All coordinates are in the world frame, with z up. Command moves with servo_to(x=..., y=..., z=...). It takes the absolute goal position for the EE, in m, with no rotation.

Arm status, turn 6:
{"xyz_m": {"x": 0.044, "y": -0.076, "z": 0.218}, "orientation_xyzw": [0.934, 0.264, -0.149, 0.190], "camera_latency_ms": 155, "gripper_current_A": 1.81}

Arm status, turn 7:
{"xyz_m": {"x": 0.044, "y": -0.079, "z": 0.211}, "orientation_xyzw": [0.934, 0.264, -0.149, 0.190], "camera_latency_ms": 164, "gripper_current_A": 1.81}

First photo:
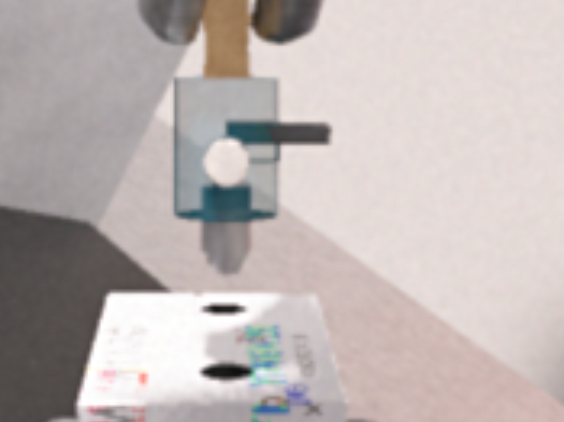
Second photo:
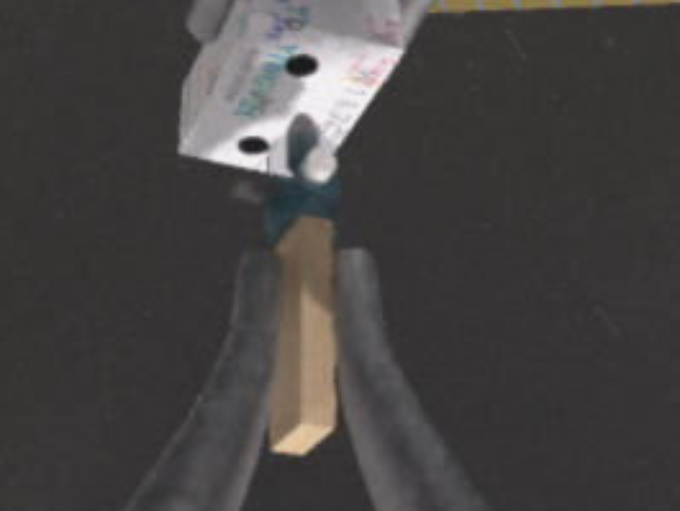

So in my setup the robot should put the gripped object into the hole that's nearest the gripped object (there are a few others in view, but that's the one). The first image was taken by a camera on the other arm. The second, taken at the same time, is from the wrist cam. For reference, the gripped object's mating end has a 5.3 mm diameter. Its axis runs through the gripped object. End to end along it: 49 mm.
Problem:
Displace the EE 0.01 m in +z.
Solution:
servo_to(x=0.044, y=-0.079, z=0.221)
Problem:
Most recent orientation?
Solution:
[0.934, 0.264, -0.149, 0.190]
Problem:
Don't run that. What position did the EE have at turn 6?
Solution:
{"x": 0.044, "y": -0.076, "z": 0.218}
